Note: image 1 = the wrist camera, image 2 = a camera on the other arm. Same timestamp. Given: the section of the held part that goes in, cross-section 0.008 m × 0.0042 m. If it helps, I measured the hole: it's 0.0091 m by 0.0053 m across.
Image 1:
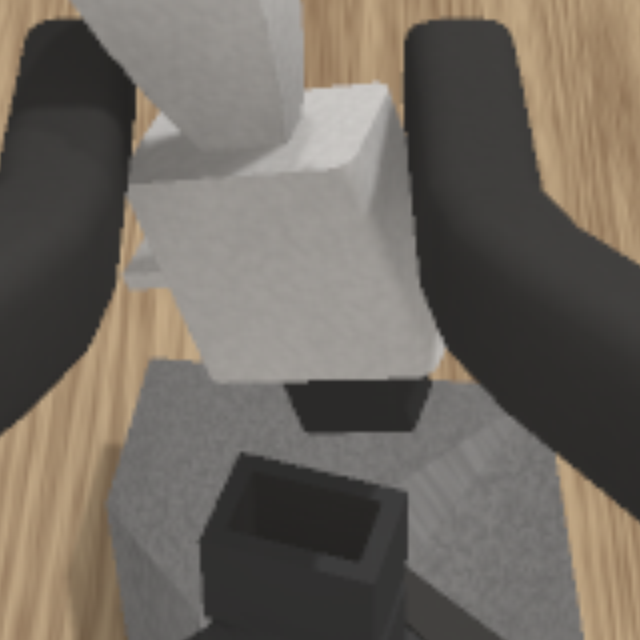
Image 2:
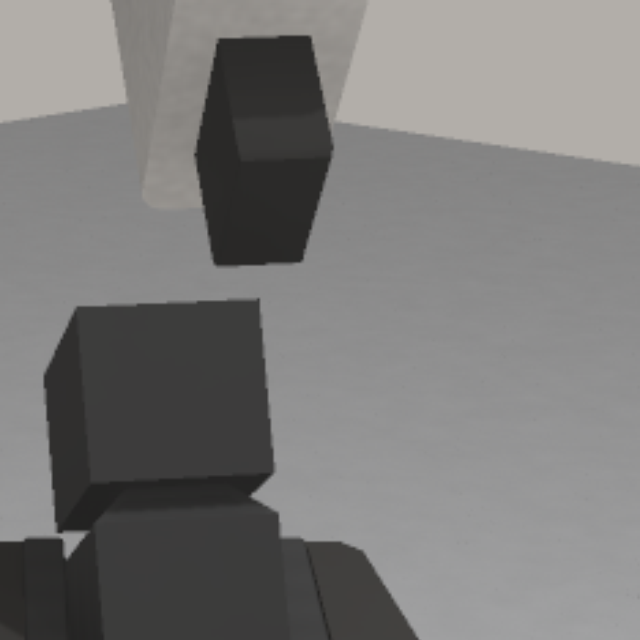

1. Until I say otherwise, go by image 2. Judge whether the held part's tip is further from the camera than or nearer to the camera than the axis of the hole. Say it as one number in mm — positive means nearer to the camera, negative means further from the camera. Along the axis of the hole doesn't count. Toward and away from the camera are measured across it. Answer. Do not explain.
+1.4
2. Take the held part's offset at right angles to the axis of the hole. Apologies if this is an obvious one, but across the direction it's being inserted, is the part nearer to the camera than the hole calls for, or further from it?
nearer
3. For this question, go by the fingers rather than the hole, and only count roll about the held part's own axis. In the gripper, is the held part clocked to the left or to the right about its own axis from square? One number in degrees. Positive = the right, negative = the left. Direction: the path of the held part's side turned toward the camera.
-20.8
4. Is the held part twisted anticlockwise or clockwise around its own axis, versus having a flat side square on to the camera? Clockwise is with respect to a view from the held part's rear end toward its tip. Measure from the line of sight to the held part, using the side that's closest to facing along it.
Anticlockwise
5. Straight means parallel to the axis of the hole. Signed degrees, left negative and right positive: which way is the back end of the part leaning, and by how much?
-3.8°
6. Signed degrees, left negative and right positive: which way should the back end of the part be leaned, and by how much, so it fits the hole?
+3.8°
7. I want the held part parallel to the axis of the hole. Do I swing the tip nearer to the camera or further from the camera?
Further
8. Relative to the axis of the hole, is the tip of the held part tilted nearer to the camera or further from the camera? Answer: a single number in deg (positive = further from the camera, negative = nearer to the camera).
-18.9
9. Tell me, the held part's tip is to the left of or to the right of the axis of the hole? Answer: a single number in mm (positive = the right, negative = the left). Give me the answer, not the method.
+6.2
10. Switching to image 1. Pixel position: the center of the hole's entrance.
(304, 515)
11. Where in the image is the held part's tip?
(369, 411)
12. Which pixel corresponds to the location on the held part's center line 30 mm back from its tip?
(210, 35)
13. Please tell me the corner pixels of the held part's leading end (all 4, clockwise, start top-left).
(327, 391), (430, 389), (413, 432), (308, 433)
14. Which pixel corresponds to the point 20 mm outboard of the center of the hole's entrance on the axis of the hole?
(299, 288)
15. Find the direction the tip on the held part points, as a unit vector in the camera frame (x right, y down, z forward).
[0.33, 0.83, 0.44]
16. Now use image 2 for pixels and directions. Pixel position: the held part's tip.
(272, 213)
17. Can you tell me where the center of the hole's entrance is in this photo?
(145, 339)
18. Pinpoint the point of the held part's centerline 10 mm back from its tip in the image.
(240, 40)
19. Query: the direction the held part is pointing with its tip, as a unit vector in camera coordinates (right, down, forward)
[0.11, 0.90, -0.43]
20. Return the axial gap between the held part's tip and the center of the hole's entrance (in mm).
4.8 mm
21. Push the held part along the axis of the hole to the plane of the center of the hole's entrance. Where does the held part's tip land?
(282, 317)
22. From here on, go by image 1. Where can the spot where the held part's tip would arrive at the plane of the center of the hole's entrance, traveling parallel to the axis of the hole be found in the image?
(369, 461)
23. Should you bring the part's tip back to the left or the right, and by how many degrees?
The left, 18.3°
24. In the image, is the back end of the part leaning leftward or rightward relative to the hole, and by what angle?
Leftward, 18.3°
